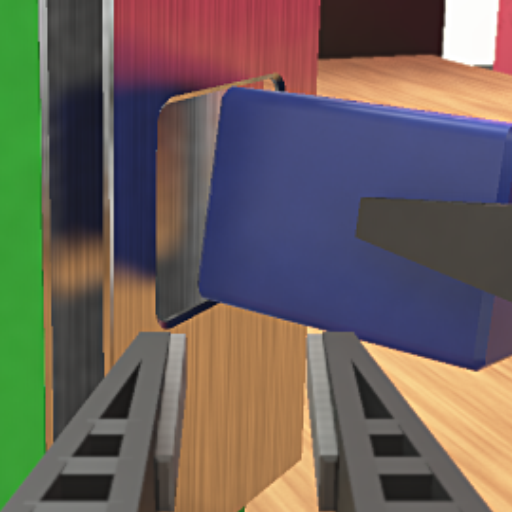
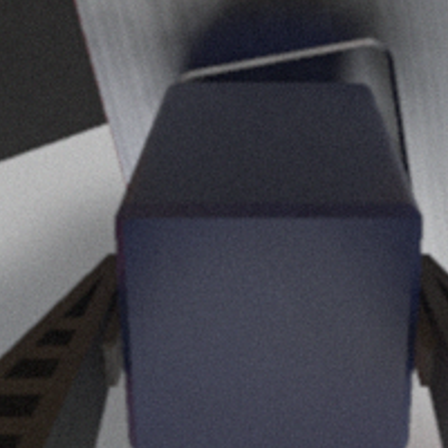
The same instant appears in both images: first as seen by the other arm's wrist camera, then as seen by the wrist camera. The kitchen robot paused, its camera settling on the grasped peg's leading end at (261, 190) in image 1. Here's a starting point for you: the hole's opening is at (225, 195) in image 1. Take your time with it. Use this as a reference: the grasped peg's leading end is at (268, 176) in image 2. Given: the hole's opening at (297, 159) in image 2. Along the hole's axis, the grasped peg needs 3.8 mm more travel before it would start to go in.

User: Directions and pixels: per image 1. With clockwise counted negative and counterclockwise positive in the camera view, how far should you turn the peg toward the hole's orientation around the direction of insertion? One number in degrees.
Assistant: +11°

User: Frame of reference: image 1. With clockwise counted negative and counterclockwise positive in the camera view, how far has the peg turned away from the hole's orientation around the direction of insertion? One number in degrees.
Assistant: -11°

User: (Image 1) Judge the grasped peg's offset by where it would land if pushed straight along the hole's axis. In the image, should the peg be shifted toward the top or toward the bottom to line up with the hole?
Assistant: Toward the bottom

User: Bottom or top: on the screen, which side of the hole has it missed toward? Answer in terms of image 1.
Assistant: top

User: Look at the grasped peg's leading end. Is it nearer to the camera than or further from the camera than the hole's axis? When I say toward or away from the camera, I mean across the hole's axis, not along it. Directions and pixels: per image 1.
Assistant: further

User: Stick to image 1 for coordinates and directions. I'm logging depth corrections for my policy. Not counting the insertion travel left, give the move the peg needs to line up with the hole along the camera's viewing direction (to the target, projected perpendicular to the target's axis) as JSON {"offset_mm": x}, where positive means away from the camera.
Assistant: {"offset_mm": -4.5}

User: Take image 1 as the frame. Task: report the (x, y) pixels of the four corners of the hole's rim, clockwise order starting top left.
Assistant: (161, 106), (283, 76), (276, 267), (159, 328)

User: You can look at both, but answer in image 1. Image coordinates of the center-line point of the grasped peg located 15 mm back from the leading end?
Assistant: (343, 206)

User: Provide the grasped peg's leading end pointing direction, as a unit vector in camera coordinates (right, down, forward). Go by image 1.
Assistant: [-0.83, -0.14, 0.53]

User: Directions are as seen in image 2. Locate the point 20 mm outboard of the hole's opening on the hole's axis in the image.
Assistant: (300, 212)

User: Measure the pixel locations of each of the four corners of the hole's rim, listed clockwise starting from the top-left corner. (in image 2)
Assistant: (173, 81), (384, 42), (413, 233), (218, 266)

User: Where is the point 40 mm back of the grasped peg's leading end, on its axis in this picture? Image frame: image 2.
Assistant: (268, 314)

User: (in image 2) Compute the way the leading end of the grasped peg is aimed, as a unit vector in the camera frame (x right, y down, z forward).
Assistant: [0.00, -0.32, 0.95]

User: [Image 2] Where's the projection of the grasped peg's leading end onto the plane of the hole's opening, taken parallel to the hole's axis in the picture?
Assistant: (269, 167)

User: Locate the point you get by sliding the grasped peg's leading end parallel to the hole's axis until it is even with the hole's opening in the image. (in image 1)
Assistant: (241, 186)
